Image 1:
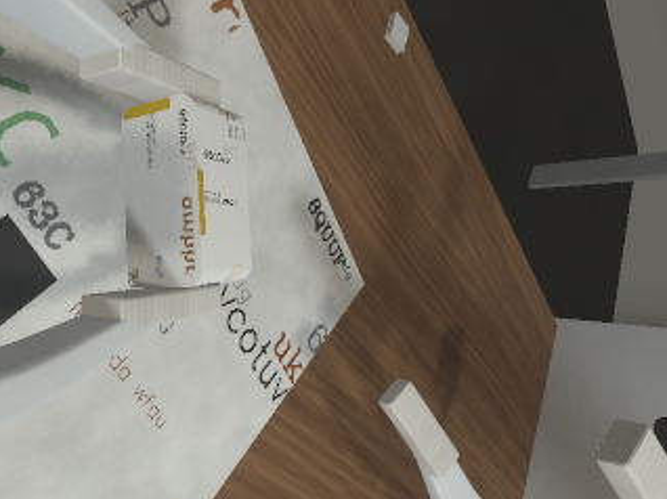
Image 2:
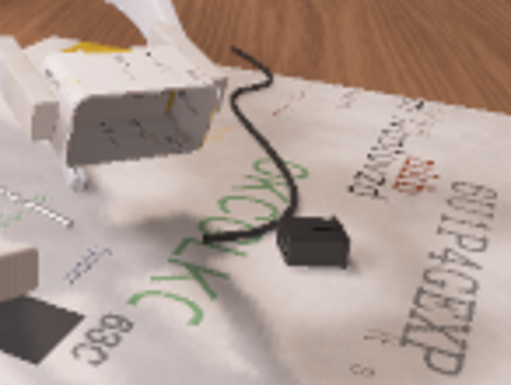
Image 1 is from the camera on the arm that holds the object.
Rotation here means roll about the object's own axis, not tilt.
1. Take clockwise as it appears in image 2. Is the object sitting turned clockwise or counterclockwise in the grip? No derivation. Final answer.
Clockwise
